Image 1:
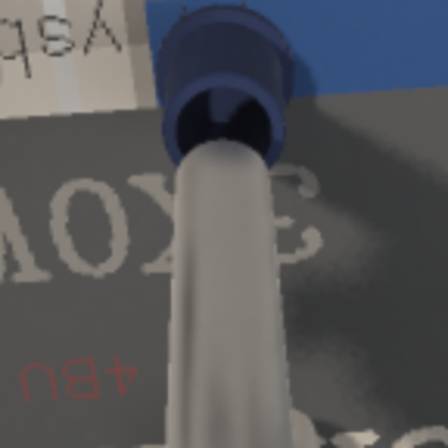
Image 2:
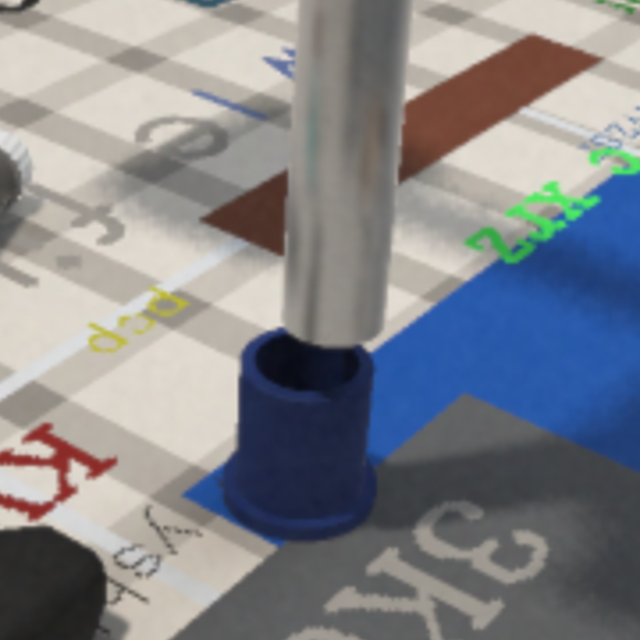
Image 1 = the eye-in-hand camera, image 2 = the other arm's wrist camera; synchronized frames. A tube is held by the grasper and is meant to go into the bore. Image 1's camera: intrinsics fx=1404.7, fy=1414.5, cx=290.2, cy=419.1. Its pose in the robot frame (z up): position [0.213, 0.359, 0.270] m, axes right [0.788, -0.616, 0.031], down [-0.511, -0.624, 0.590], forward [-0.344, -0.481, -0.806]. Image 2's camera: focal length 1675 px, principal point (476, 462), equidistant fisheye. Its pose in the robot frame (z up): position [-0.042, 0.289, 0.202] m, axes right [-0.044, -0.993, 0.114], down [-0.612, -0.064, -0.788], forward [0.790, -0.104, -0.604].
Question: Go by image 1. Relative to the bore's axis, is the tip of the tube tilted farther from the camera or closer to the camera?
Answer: farther
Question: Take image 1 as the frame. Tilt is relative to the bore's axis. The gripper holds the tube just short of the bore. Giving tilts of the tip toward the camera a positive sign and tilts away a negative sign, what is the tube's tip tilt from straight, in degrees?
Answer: -2°
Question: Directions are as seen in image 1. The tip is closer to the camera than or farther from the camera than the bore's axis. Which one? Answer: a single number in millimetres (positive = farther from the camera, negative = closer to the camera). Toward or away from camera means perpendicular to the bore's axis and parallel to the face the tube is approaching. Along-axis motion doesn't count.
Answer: 4.2
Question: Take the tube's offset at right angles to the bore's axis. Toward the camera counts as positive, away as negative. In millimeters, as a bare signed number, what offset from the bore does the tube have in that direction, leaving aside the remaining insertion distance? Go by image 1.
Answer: -4.2
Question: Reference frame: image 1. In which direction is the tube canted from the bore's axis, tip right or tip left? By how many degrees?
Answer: left, 1°
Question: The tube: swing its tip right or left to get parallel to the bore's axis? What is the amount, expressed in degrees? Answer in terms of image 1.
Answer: right, 1°
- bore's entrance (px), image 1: (224, 132)
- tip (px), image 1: (222, 184)
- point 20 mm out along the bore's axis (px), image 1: (222, 193)
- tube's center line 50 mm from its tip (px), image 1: (227, 363)
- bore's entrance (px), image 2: (307, 360)
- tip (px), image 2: (333, 319)
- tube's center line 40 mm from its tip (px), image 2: (352, 45)
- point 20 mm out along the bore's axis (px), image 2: (315, 237)
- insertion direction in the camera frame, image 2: [-0.11, 0.79, 0.60]
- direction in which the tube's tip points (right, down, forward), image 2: [-0.10, 0.81, 0.58]
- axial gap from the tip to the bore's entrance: 9.0 mm
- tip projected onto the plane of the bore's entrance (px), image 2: (329, 373)
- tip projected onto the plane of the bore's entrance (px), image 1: (223, 157)
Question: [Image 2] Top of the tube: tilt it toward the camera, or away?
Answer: Toward
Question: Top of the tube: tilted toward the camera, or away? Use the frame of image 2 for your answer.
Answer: Away
